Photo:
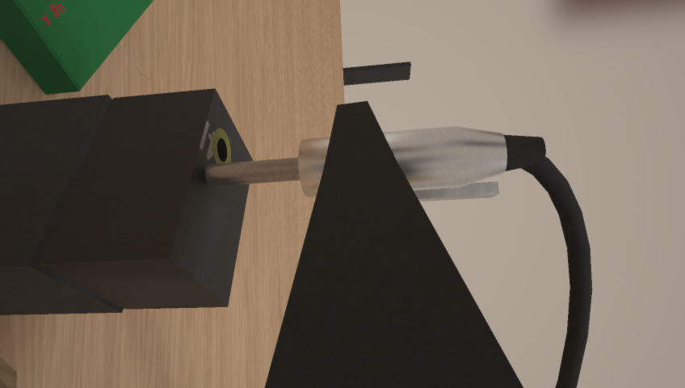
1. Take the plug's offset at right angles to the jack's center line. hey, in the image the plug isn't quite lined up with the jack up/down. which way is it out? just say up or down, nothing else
down
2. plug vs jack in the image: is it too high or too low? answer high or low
low
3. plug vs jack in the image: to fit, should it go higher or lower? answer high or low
high
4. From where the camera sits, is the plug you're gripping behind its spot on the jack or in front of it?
In front
